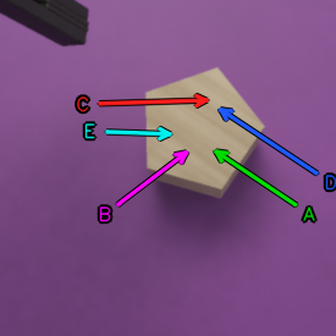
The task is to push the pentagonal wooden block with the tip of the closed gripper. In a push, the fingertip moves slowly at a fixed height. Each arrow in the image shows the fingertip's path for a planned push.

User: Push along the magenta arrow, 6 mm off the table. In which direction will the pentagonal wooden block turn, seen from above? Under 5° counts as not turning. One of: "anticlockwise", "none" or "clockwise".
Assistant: none
